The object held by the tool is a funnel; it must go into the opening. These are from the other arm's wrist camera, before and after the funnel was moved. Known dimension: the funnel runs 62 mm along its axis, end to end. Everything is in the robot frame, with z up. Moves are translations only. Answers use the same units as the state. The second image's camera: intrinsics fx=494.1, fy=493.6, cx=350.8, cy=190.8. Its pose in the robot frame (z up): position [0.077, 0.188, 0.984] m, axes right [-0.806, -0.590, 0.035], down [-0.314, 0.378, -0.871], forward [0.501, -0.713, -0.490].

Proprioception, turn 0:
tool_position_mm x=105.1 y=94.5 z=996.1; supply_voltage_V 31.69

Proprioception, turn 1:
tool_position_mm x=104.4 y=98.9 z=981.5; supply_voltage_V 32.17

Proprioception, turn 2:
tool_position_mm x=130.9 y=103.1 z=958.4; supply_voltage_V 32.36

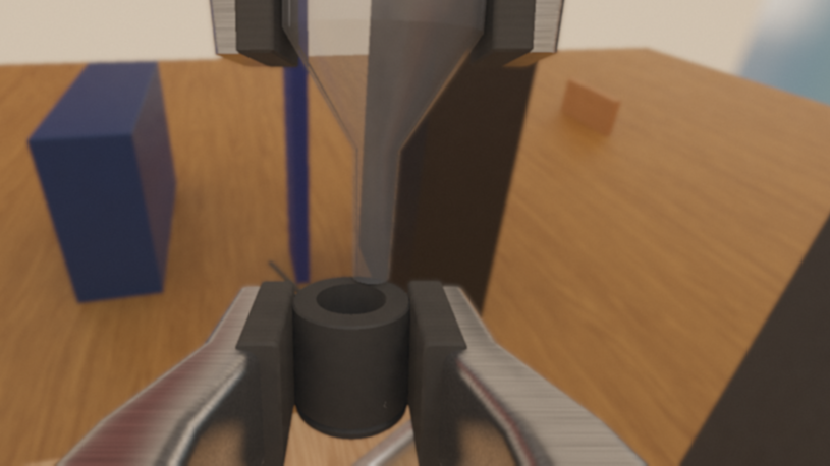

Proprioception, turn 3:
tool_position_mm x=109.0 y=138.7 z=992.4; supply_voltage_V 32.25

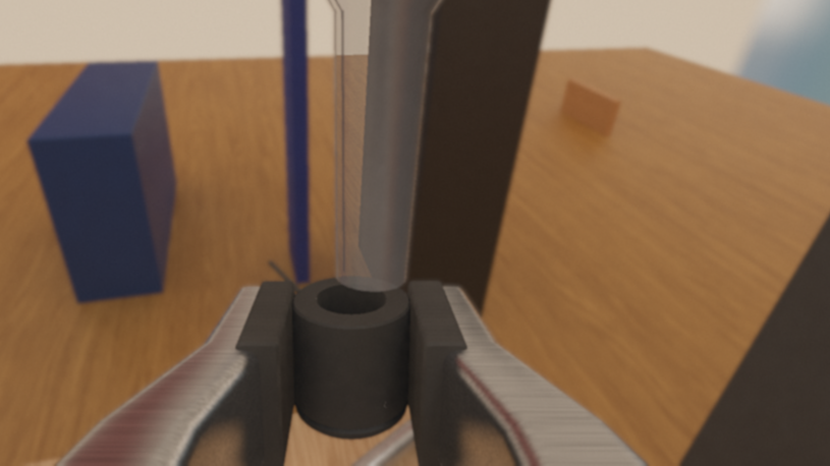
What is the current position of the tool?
x=109.0 y=138.7 z=992.4

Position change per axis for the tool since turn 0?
x=3.9 y=44.2 z=-3.7
